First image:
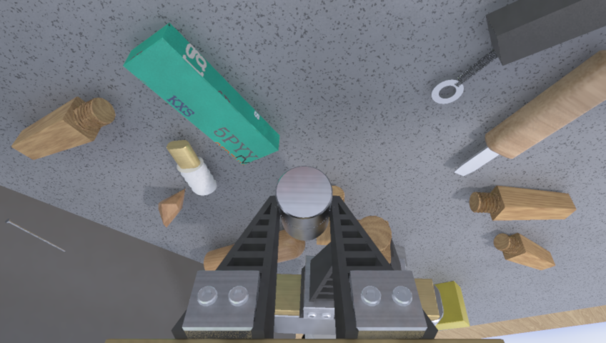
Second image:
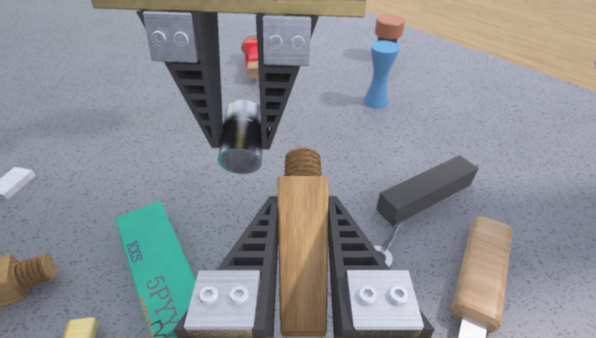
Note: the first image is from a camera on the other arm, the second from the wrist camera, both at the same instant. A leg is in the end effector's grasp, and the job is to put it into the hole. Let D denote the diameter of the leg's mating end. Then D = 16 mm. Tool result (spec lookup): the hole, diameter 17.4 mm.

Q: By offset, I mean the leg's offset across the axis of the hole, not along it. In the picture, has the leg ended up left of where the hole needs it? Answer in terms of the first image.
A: No
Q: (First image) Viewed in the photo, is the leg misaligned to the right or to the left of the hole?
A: Right
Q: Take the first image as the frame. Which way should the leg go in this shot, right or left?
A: It should go left.
